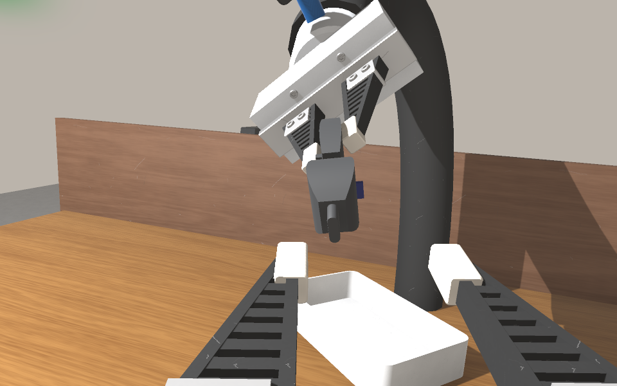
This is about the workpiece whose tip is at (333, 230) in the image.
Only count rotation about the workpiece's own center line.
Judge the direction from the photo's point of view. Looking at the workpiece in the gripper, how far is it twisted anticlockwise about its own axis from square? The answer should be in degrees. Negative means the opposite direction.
-32
